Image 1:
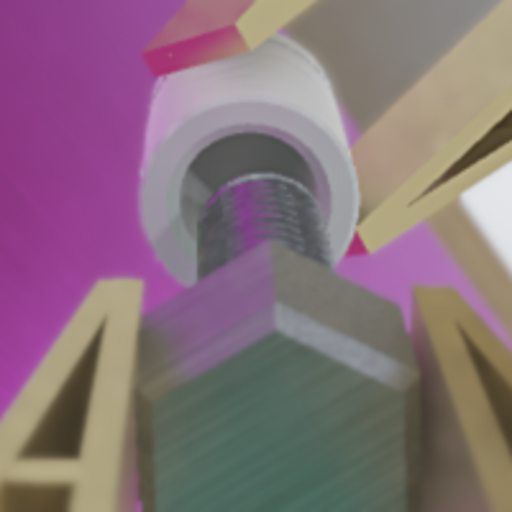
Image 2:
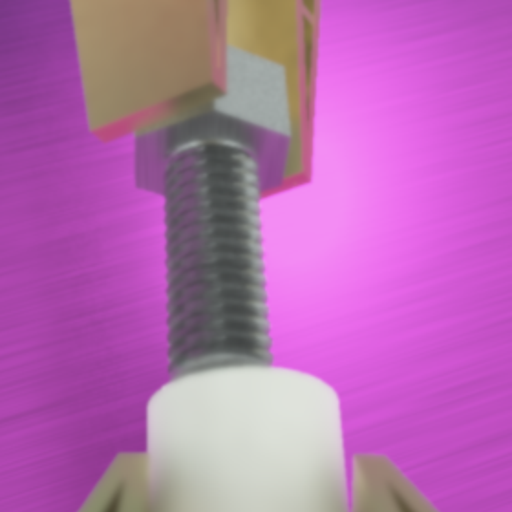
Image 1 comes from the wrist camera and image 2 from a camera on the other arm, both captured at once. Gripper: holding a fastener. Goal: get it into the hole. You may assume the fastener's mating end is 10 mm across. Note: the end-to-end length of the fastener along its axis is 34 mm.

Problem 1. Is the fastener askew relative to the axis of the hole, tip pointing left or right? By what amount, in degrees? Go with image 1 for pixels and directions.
0°

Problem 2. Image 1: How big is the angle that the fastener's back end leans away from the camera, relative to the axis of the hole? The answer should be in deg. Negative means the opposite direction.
1

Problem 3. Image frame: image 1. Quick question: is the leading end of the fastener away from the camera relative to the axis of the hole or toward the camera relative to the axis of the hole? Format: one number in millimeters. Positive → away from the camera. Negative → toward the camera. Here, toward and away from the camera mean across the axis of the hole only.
2

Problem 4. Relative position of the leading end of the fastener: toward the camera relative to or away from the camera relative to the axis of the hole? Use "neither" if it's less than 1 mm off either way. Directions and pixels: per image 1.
away

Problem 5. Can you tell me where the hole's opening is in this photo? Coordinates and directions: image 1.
(249, 203)

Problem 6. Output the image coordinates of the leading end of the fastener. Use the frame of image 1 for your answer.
(262, 232)

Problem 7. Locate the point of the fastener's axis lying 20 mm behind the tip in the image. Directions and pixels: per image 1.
(271, 349)

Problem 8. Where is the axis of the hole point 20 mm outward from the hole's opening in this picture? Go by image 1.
(256, 308)

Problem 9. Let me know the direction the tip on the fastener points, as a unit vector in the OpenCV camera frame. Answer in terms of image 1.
[-0.03, -0.17, 0.99]

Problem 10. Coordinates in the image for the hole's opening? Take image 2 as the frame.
(242, 402)

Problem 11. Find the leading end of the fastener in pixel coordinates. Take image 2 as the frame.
(221, 382)

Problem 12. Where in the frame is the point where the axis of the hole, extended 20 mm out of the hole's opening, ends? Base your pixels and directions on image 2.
(233, 212)

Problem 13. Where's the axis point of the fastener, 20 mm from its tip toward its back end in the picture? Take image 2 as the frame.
(212, 197)

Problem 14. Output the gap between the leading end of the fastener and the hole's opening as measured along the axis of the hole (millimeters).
2

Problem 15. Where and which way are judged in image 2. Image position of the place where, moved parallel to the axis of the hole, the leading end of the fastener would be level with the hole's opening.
(222, 403)

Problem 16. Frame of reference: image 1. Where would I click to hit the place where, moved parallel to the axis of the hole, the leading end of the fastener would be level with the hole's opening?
(261, 222)
